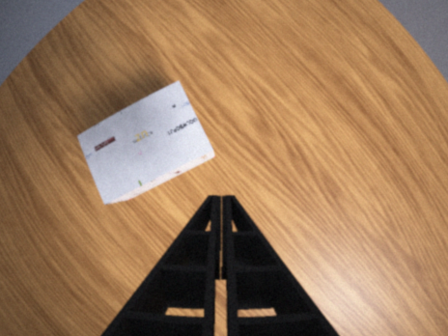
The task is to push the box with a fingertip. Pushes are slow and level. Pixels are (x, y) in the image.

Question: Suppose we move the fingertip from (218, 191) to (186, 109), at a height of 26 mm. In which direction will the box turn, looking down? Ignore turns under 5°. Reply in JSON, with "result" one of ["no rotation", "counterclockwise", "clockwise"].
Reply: {"result": "counterclockwise"}
